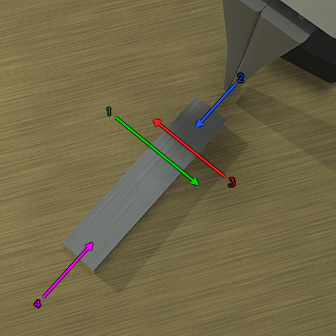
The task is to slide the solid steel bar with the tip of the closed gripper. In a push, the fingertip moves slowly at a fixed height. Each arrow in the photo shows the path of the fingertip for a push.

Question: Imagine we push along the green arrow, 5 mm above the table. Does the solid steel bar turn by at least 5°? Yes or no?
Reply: Yes

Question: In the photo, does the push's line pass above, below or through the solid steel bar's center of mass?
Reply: Above it

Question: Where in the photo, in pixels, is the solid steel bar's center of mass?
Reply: (146, 182)

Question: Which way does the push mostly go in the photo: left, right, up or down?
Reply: right

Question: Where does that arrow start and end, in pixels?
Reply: From (116, 117) to (197, 183)
